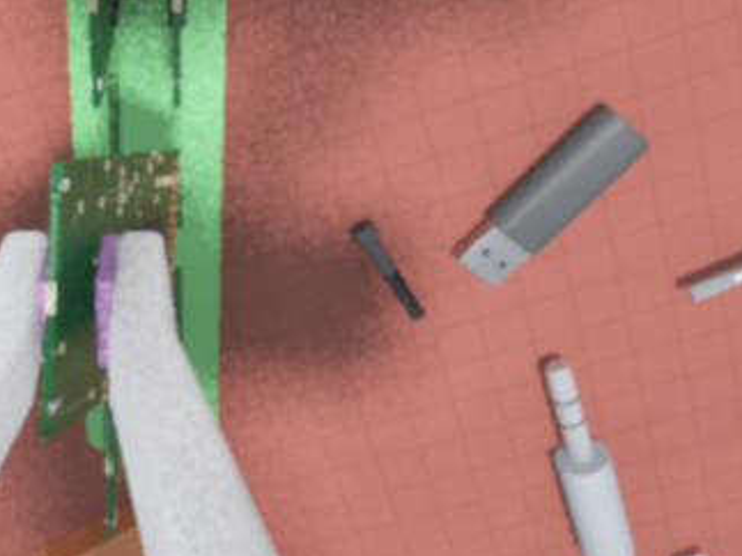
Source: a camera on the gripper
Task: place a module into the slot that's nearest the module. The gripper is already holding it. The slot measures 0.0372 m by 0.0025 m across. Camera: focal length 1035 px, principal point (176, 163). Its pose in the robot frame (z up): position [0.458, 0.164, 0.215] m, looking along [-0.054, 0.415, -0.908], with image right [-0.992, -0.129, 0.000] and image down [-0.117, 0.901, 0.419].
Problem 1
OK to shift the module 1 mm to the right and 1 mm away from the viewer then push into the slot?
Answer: No. Swing the module's rear end 17° to the right and 22° away from the viewer, pivoting on its leading end. Then make that move, and push it straight in.

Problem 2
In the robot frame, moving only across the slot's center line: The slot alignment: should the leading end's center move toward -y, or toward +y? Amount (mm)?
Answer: +y, 1 mm

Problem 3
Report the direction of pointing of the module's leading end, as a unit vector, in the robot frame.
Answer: [-0.33, 0.32, -0.89]

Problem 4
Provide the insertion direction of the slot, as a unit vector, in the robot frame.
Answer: [0.00, 0.00, -1.00]

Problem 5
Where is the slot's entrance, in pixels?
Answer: (177, 153)

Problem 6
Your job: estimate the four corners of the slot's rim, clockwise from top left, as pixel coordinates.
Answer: (171, 72), (182, 72), (182, 228), (171, 228)

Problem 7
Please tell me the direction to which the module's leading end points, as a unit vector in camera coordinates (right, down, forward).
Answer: [0.29, -0.04, 0.96]

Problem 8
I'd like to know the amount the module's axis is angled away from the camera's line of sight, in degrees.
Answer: 19°
